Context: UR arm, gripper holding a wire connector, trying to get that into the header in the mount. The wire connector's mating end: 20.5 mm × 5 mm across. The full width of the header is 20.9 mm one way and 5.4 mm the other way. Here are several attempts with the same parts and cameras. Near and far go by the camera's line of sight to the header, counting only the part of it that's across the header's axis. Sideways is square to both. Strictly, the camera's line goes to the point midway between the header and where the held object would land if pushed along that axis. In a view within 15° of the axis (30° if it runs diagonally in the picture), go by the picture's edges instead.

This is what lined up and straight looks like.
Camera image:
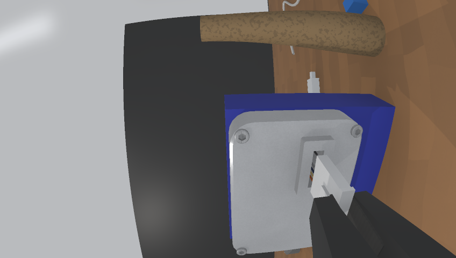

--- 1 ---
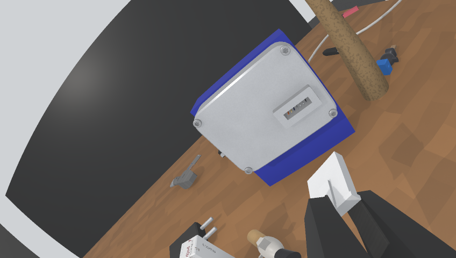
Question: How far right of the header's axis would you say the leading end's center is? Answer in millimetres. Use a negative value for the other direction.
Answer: 2.2

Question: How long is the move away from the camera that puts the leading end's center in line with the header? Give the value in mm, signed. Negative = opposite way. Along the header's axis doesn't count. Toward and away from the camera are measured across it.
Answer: -3.8

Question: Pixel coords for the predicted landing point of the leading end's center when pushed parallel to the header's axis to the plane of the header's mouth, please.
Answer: (302, 112)

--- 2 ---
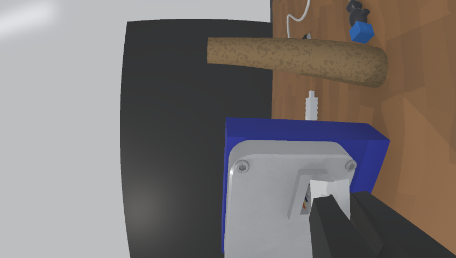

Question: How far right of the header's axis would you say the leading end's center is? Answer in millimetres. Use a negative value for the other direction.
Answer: 2.9

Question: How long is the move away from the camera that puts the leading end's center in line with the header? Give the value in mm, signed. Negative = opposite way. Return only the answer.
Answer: 4.0

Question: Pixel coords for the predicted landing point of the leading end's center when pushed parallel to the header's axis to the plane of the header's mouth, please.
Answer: (311, 192)
